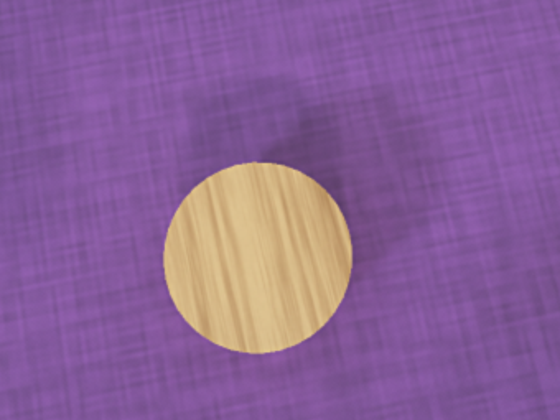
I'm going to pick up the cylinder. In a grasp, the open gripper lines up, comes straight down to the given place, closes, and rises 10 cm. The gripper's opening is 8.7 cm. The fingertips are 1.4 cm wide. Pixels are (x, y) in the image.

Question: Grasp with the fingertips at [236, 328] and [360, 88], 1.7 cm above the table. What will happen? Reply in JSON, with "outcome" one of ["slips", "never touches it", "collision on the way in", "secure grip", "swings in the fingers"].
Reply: {"outcome": "collision on the way in"}
